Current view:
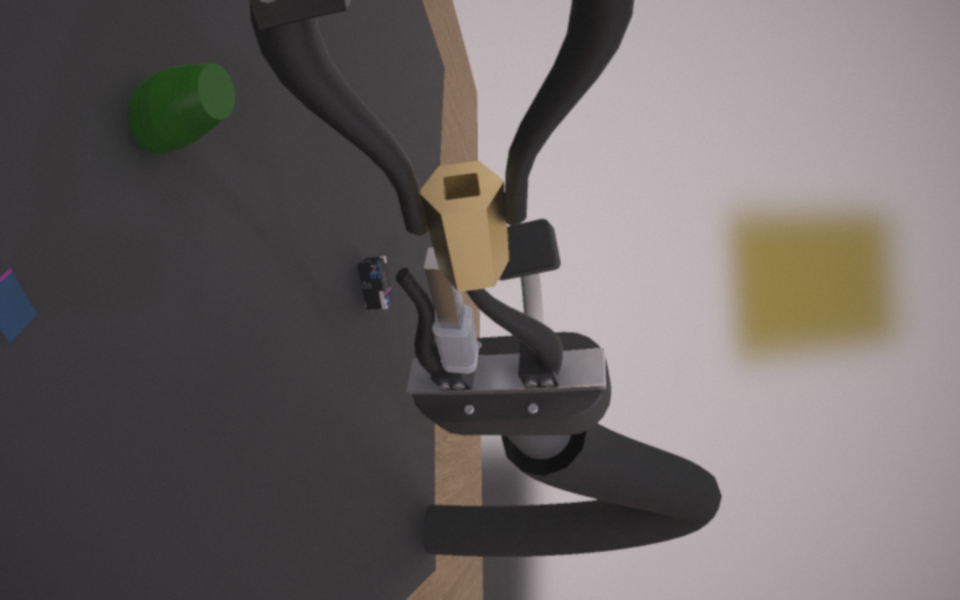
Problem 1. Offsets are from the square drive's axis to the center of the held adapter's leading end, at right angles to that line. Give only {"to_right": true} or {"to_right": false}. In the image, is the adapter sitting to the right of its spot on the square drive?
{"to_right": true}
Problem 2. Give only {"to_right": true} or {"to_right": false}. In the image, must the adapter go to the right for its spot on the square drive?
{"to_right": false}
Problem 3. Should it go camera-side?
No.
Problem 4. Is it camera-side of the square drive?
Yes.
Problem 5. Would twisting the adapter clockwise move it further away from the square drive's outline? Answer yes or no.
No
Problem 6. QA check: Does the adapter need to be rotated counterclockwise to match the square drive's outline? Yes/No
No
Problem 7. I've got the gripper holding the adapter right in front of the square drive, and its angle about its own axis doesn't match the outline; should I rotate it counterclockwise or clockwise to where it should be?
Rotate it 11° clockwise.
